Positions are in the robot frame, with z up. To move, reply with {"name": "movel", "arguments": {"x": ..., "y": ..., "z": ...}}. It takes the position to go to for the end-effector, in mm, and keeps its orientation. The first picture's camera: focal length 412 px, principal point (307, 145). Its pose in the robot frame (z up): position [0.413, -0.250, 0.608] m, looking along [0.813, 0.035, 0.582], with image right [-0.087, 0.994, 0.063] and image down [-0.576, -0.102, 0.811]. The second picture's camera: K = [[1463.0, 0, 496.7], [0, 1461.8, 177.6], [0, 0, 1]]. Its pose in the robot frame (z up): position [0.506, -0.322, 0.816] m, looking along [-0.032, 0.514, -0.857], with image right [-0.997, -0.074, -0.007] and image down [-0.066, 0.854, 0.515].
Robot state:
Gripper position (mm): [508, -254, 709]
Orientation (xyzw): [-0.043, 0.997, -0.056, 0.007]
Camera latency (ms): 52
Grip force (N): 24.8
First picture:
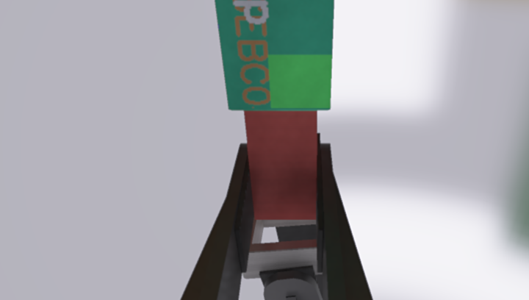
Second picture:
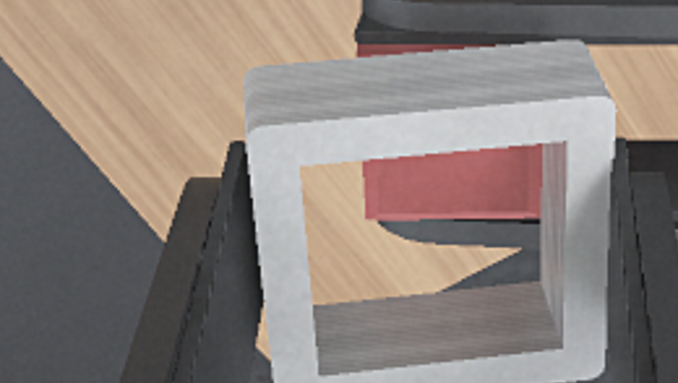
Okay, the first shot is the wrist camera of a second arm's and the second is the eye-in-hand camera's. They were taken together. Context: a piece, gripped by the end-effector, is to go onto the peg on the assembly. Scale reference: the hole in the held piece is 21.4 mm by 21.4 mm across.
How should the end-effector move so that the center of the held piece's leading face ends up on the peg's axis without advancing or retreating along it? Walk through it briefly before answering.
Now at [508, -254, 709]
Move by [-2, 0, 0]
x: 508 - 2 = 506
y: -254 + 0 = -254
z: 709 + 0 = 709
Answer: {"name": "movel", "arguments": {"x": 506, "y": -254, "z": 709}}
